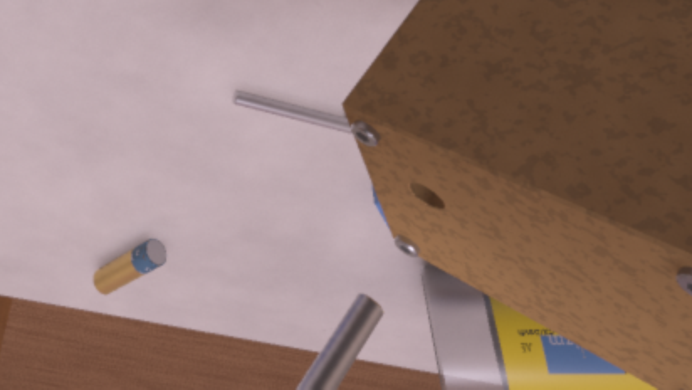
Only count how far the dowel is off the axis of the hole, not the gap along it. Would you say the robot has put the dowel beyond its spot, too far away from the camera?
Yes

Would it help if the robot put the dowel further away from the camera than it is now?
No

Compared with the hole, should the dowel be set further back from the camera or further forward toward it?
Further forward

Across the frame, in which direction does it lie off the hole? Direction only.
right

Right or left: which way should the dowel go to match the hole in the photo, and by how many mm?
Left, 2 mm
